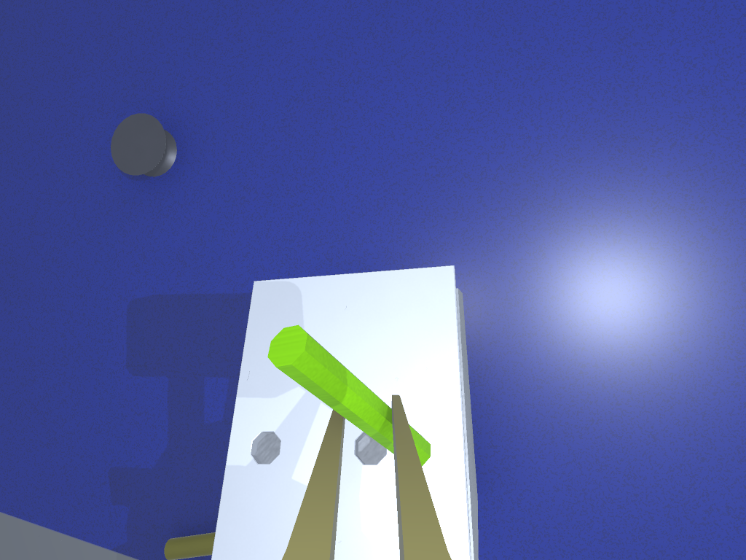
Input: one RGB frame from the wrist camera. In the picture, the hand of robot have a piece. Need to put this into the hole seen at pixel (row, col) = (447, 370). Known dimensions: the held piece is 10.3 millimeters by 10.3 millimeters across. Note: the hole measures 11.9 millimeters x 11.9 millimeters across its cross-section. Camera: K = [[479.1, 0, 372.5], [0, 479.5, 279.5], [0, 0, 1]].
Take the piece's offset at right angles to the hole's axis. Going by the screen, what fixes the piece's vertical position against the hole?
Bring it higher

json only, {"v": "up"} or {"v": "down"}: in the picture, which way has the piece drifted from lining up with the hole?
{"v": "down"}

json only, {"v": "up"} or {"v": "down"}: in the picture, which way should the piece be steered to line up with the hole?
{"v": "up"}

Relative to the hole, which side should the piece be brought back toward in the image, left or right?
Left

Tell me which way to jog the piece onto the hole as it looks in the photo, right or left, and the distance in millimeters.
Left, 17.7 millimeters

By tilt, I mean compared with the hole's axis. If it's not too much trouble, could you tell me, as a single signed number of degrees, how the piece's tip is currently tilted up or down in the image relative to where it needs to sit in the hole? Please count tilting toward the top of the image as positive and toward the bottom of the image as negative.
-10°

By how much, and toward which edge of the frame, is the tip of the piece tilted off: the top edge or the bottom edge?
10° toward the bottom edge

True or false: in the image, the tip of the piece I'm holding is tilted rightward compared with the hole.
True
